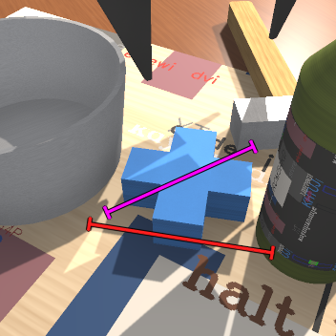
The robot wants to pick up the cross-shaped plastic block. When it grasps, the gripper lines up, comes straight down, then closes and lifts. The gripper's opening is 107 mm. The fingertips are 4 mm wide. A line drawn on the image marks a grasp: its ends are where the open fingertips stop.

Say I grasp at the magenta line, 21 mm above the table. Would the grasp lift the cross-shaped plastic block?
Yes.
